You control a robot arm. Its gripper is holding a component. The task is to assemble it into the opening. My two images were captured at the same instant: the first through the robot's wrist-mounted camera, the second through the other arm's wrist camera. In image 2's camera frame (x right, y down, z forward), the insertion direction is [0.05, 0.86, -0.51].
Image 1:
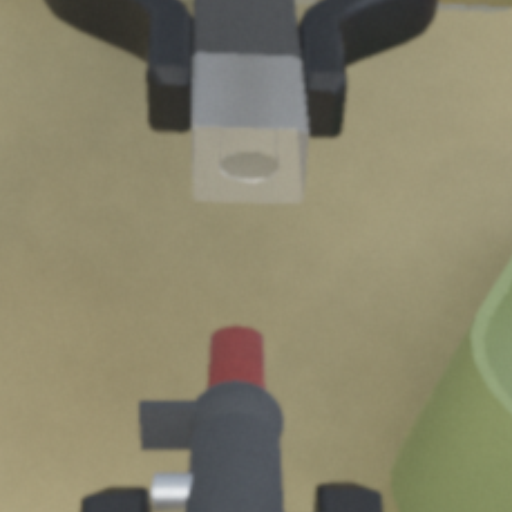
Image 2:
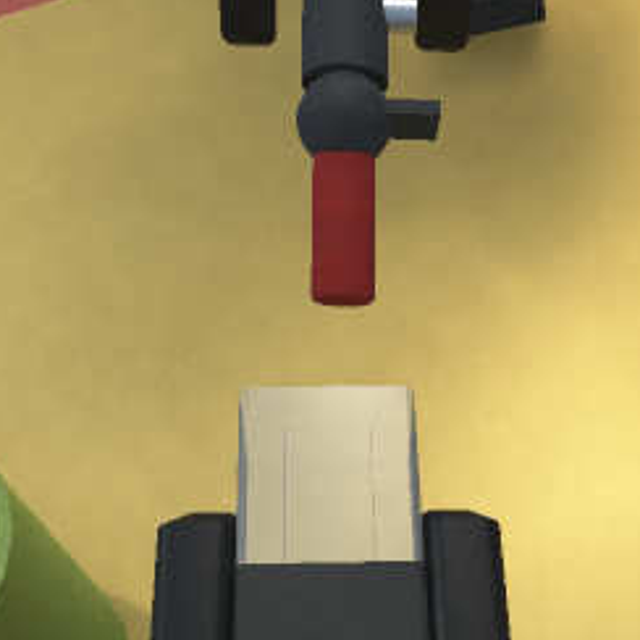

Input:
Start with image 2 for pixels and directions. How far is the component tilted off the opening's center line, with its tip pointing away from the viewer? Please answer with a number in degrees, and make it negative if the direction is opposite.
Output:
19
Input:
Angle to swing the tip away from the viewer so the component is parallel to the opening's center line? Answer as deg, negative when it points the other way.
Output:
-19
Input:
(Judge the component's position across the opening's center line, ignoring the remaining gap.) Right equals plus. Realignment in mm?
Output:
-2.0 mm
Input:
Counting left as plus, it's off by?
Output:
-2.0 mm
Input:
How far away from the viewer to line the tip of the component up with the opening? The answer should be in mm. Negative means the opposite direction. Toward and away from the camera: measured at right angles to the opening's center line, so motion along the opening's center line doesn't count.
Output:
-10.0
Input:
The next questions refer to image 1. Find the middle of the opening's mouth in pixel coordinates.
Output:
x=249, y=167
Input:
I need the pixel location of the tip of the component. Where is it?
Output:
x=237, y=337
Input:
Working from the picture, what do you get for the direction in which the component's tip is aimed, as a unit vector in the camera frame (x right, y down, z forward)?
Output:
[-0.06, -0.55, 0.83]
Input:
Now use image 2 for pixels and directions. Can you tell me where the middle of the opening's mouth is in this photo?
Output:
x=327, y=426
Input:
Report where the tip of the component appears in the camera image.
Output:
x=343, y=300
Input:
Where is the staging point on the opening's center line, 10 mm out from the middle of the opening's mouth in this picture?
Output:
x=326, y=348
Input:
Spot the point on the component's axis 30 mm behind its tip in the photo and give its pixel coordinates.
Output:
x=344, y=71
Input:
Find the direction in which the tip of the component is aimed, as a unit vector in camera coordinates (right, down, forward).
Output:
[0.00, 0.98, -0.21]
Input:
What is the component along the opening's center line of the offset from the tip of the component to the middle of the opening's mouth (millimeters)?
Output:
25.3 mm
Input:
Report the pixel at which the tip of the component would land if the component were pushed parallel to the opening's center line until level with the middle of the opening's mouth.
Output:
x=348, y=481
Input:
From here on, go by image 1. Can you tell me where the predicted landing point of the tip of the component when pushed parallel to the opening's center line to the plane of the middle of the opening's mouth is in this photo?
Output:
x=234, y=220
